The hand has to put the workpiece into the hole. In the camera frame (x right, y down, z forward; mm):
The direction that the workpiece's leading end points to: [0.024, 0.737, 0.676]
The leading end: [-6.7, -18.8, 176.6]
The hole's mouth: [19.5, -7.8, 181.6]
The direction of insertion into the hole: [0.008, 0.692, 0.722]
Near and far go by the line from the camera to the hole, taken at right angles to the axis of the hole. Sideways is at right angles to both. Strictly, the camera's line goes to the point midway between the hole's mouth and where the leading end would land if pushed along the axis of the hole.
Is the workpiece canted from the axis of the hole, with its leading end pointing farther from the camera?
no

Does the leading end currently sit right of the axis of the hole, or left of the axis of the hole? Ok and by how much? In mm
26.3 mm left

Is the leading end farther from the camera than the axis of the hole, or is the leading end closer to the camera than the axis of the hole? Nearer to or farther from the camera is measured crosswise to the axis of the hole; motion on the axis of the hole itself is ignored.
farther

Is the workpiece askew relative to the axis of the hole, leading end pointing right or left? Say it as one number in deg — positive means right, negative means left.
+1
